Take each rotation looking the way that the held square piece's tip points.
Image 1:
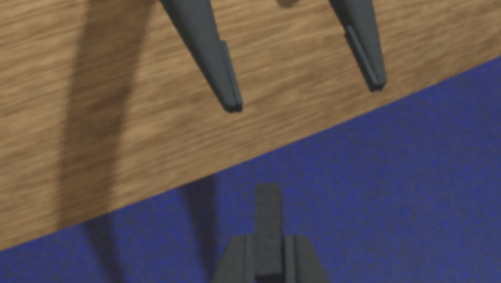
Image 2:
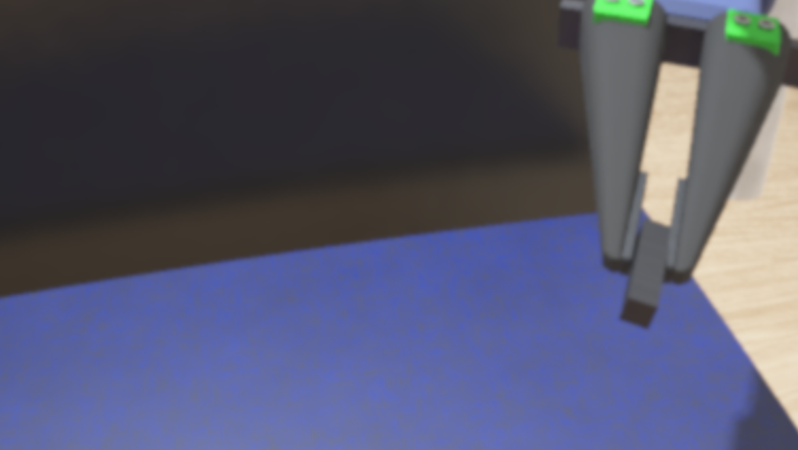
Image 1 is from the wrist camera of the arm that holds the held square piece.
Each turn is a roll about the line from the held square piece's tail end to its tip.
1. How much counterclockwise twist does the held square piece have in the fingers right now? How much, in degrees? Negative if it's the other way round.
+10
